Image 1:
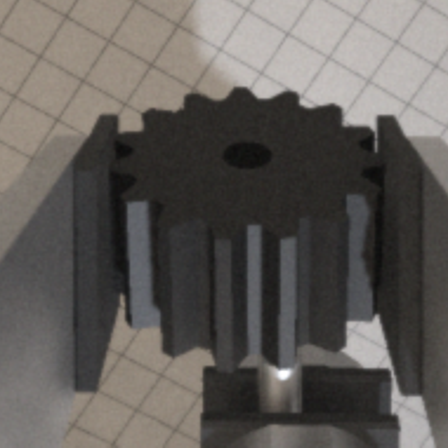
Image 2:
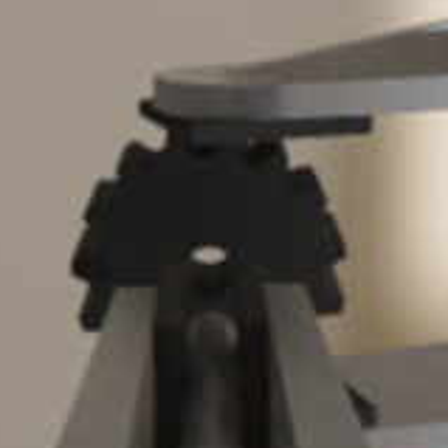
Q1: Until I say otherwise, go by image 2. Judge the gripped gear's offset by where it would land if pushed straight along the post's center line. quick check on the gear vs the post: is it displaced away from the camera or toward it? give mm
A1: toward the camera, 4 mm
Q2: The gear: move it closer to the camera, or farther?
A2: Farther
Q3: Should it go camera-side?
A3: No.
